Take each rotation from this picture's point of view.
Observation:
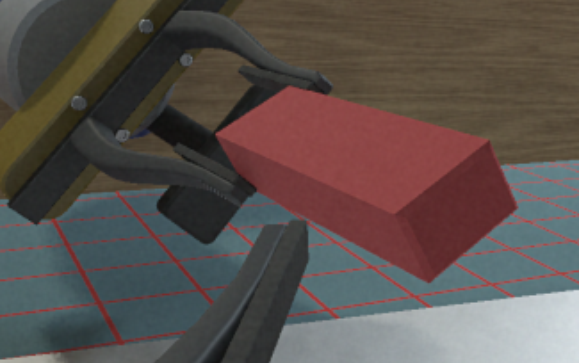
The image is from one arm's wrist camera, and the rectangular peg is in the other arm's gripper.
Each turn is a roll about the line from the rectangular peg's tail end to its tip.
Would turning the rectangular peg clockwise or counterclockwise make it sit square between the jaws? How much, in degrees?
counterclockwise, 19°
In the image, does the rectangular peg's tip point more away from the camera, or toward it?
toward
